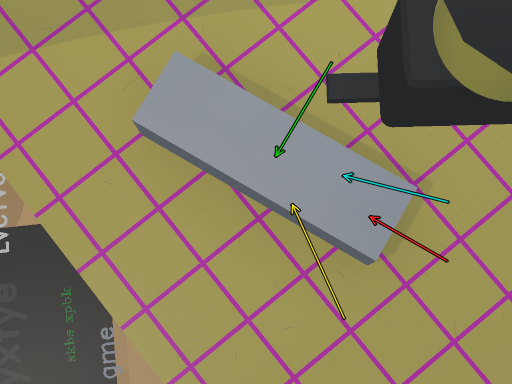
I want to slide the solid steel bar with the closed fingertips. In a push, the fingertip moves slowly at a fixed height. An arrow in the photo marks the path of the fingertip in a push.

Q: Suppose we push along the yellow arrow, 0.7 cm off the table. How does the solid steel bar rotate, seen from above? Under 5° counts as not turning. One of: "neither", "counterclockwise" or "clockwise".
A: counterclockwise

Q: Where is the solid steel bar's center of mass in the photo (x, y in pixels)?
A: [272, 159]
